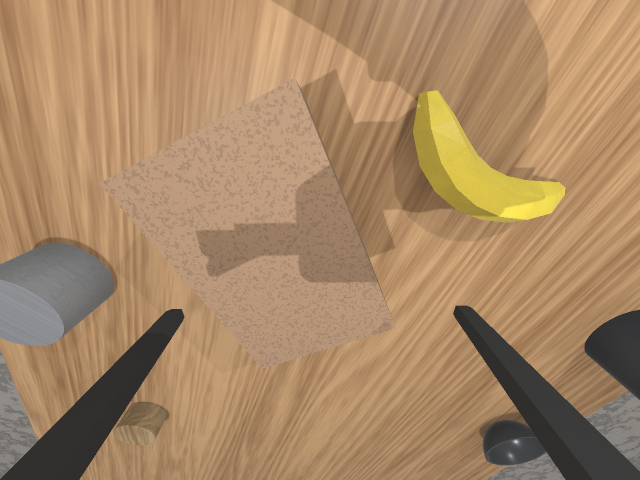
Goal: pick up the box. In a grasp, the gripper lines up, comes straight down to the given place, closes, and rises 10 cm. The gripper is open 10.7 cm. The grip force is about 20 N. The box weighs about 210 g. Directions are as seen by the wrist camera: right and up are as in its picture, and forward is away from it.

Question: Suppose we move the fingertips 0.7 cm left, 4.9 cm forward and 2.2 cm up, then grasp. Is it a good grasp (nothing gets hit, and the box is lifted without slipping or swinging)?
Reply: No
